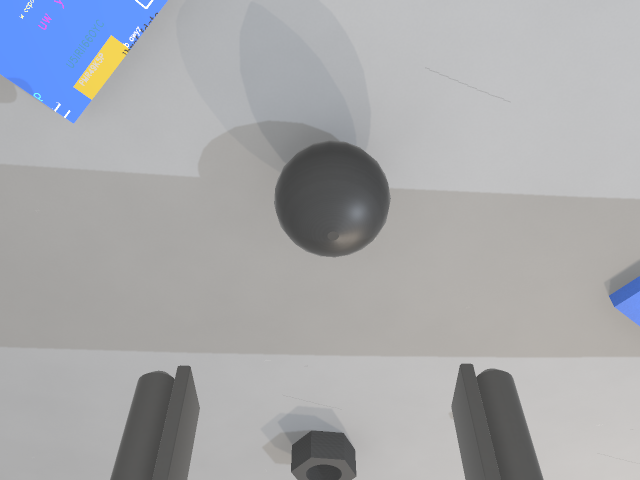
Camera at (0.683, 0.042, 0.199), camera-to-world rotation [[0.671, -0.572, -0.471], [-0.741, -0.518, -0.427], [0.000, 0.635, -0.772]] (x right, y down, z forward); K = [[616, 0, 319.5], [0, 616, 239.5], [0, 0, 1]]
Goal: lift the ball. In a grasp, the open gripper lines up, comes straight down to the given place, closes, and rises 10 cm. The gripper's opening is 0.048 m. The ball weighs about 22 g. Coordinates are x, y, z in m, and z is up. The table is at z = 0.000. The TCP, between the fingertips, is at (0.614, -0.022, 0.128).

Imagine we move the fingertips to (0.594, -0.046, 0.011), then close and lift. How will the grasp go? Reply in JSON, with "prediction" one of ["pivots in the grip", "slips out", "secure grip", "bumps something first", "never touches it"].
{"prediction": "secure grip"}
